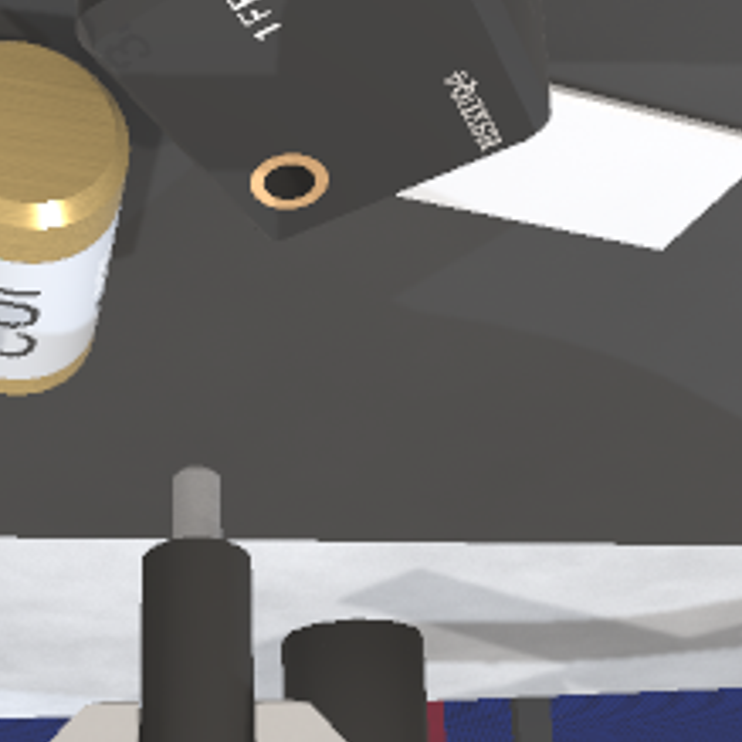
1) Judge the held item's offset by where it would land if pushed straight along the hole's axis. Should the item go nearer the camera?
Yes
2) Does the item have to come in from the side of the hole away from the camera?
Yes
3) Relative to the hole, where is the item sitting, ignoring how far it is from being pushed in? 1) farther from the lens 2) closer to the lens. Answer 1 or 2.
1
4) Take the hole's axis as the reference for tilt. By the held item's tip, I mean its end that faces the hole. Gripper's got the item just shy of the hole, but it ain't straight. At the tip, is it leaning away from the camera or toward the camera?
Away
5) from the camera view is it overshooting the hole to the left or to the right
to the left
